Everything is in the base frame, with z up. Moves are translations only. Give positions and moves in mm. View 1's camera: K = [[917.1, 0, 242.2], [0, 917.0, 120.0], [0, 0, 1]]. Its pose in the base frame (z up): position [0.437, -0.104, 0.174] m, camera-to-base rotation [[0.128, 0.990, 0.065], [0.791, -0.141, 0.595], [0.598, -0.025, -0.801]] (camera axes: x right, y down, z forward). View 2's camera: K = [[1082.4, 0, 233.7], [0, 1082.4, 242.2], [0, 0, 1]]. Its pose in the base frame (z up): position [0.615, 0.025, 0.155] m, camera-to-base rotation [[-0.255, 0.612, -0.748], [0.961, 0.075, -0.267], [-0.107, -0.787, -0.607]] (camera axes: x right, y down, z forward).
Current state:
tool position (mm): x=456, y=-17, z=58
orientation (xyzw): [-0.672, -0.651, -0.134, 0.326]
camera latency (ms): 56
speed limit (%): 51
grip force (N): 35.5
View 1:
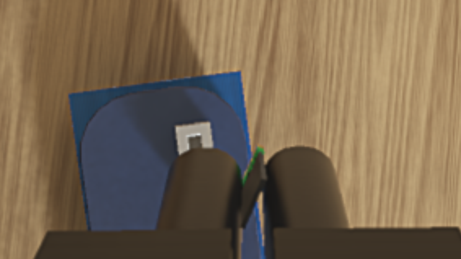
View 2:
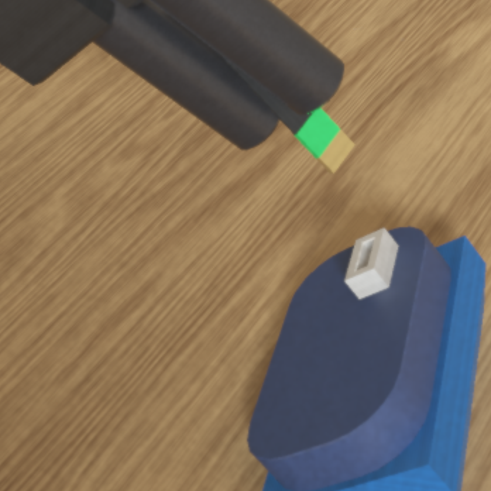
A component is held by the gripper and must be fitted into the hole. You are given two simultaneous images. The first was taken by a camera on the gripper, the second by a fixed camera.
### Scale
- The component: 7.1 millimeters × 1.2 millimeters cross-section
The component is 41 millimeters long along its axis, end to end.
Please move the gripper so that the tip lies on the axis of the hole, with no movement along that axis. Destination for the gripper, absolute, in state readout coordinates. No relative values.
x=456, y=-25, z=53
